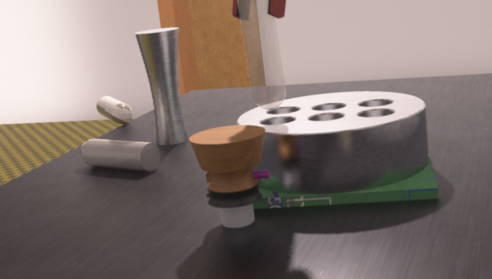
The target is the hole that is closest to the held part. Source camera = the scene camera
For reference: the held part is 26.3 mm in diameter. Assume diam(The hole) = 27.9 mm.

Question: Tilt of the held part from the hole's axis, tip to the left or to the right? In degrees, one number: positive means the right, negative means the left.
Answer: 2

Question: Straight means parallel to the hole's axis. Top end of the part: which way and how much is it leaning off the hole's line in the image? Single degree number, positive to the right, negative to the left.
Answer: -2°
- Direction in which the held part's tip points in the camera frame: [0.16, 0.97, 0.20]
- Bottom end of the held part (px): (271, 108)

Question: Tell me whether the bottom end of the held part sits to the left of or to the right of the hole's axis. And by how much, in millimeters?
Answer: 3.9 mm left

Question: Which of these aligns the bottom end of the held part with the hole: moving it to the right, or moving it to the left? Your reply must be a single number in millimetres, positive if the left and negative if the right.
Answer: -3.9
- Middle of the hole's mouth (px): (277, 120)

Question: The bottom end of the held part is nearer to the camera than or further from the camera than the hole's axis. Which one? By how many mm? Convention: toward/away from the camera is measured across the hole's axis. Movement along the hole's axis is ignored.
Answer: Can't tell exactly from this view: probably between 11.0 mm nearer and 5.0 mm further. A closer look or another angle would help.
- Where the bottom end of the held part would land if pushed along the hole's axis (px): (272, 122)
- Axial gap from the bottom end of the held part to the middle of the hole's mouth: 10.9 mm
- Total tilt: 3°
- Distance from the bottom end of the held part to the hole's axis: 6.6 mm
